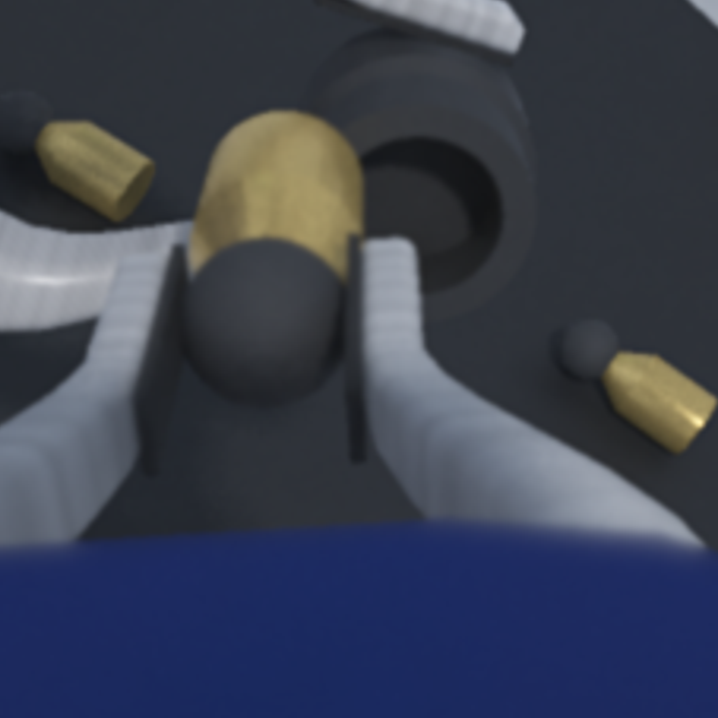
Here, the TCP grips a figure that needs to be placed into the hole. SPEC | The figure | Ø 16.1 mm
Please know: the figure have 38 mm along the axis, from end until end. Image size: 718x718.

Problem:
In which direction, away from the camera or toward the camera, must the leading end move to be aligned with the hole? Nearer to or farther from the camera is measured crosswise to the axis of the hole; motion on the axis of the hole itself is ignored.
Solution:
Away
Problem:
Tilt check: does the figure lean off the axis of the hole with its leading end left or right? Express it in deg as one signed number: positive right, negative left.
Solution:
0
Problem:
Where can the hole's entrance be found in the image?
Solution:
x=417, y=217
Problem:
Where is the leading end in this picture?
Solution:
x=285, y=183
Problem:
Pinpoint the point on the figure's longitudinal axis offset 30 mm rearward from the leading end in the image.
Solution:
x=266, y=317
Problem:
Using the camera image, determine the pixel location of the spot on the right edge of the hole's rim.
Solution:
x=503, y=219
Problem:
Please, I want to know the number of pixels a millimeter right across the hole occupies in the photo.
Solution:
9.4
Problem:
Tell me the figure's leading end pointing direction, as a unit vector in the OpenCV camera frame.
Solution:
[-0.03, -0.41, 0.91]
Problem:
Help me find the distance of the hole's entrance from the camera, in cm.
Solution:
14.1 cm
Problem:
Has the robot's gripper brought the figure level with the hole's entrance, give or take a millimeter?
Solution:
Yes
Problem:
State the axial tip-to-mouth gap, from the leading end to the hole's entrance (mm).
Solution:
0.2 mm
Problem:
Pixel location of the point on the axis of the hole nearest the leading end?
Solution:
x=417, y=218
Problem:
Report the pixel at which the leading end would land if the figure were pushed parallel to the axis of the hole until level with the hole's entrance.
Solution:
x=285, y=182
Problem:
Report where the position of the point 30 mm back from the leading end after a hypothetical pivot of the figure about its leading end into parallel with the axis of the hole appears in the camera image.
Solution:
x=266, y=317
